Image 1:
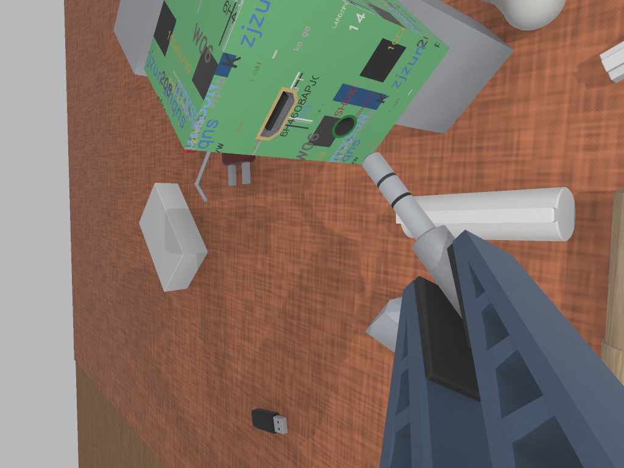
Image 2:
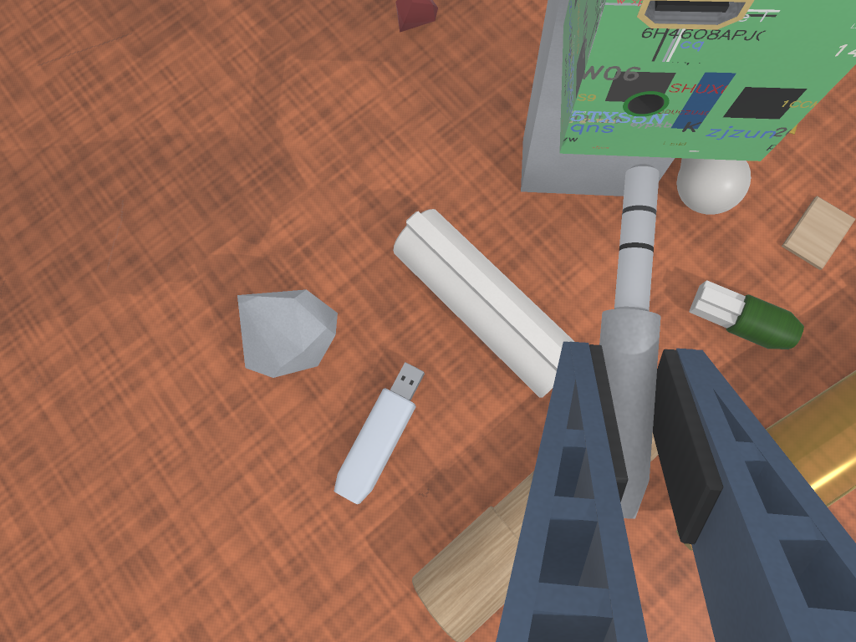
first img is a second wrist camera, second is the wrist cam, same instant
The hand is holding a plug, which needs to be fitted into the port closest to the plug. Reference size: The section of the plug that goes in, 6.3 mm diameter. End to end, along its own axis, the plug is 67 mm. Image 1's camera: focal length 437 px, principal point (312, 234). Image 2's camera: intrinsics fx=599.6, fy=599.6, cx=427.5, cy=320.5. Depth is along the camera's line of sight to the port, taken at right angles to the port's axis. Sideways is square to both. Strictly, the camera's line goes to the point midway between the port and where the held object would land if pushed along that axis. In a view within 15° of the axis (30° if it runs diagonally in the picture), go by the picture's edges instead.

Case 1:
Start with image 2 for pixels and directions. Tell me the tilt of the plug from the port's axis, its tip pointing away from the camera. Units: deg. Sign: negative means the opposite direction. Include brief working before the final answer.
Tip at (642, 168)
50 mm back along its center line: (622, 419)
If it were straight, that would be at (643, 421)
The difference has a component of 0.9 px further from the camera
At about 0.47 px/mm, that's 0.9 / 0.47 = 1.9 mm
Its back end leans asin(1.9 / 50) = 2° that way, so its tip points nearer to the camera
So: -2
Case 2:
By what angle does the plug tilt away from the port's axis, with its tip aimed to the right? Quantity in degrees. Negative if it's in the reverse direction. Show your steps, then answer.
Tip at (642, 168)
50 mm back along its center line: (622, 419)
If it were straight, that would be at (643, 421)
The difference has a component of 21.1 px to the left
At about 5.76 px/mm, that's 21.1 / 5.76 = 3.7 mm
Its back end leans asin(3.7 / 50) = 4° that way, so its tip points to the right
So: 4
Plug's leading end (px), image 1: (369, 157)
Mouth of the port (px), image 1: (344, 126)
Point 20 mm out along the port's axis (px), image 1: (379, 170)
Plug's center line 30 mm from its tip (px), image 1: (428, 237)
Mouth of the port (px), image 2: (645, 104)
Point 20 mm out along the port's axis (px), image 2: (646, 195)
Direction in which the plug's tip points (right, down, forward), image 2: [0.13, -0.98, 0.16]
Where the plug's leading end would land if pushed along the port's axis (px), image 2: (642, 107)
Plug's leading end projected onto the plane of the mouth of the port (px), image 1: (346, 128)
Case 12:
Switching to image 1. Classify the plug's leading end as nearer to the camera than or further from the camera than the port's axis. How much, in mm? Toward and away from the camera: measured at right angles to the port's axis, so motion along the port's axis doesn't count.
Further, 1.1 mm
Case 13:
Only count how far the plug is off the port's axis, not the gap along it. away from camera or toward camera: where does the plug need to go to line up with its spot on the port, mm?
toward camera, 1.1 mm
